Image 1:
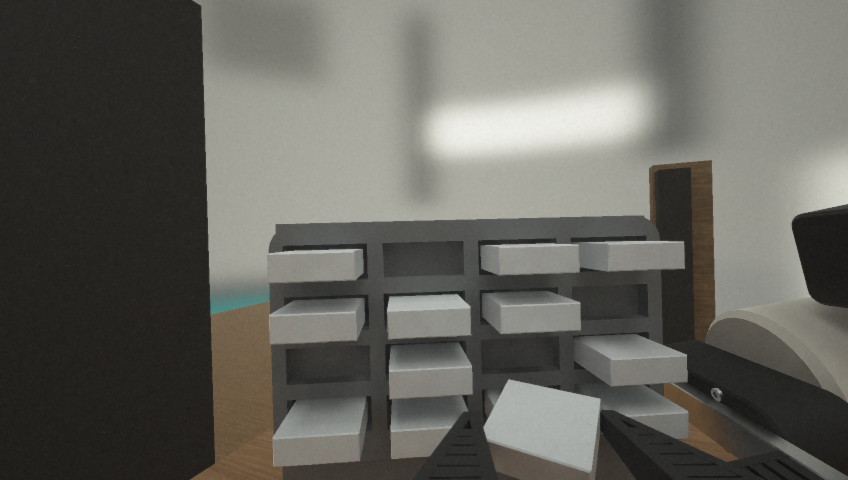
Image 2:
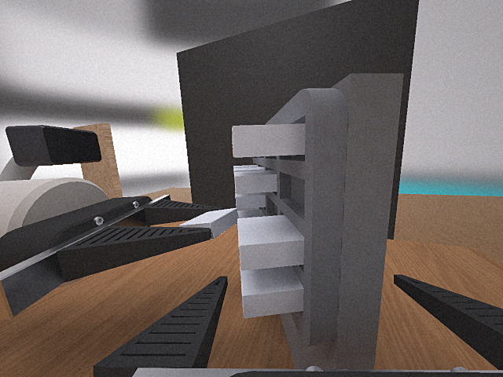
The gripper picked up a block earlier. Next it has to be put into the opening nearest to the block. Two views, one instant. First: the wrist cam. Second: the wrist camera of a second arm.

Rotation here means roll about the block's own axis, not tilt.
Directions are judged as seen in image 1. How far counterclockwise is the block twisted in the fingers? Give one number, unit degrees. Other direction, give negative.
5
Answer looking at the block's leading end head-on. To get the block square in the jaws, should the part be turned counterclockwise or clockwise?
counterclockwise
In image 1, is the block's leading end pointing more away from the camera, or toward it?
away
